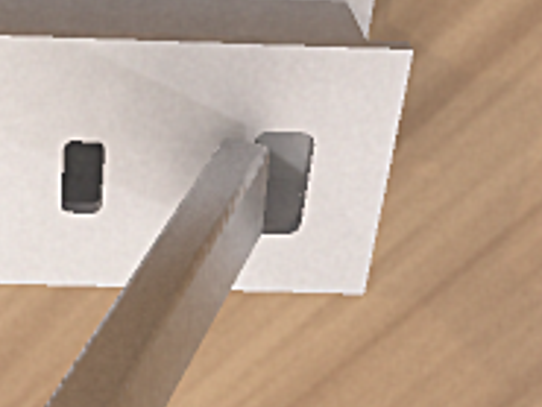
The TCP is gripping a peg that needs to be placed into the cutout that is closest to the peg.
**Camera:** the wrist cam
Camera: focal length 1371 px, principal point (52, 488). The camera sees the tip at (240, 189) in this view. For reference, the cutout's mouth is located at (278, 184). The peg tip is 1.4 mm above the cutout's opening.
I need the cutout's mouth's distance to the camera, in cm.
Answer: 17.3 cm
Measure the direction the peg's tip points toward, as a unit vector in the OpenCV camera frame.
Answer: [0.37, -0.60, 0.71]
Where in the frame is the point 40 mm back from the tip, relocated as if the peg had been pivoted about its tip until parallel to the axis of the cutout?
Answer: (287, 372)
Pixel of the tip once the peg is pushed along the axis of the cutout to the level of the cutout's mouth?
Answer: (239, 184)
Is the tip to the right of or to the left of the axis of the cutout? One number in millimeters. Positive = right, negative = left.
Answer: -4.4
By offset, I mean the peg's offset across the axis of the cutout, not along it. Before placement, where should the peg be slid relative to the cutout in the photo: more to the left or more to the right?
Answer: It should be slid more to the right.
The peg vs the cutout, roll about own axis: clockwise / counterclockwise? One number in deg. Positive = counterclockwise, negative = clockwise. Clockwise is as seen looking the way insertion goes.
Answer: 3
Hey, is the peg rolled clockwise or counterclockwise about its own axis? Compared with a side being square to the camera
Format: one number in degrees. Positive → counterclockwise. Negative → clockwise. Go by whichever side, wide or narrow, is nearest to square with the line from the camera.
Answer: 24
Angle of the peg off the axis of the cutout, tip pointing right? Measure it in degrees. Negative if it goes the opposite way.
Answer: 21
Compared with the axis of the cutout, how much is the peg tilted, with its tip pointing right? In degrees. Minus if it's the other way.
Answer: 21
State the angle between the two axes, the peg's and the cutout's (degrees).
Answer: 22°
